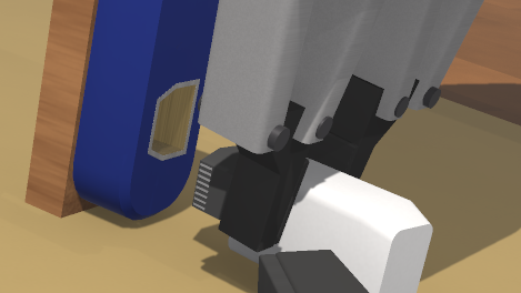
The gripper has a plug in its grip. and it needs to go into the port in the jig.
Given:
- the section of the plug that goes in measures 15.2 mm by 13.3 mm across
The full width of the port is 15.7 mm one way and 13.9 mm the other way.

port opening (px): (173, 121)
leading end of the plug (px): (216, 179)
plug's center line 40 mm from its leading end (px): (365, 249)
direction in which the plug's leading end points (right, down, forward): [-0.58, -0.34, 0.74]
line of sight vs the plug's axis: 52 degrees
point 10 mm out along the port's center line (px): (210, 134)
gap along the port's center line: 13.2 mm
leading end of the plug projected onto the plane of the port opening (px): (167, 161)
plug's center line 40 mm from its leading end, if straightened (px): (388, 243)
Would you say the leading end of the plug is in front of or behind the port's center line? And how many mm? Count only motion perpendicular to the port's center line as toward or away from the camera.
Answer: behind, 3.7 mm
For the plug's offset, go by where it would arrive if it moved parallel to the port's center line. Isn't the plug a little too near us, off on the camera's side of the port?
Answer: No
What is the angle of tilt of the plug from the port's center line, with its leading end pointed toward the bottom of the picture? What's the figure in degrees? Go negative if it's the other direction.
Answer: -4
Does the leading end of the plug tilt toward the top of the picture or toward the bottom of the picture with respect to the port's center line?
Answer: up
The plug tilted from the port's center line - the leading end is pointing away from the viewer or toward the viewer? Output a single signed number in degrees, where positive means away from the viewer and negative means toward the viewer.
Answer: 12
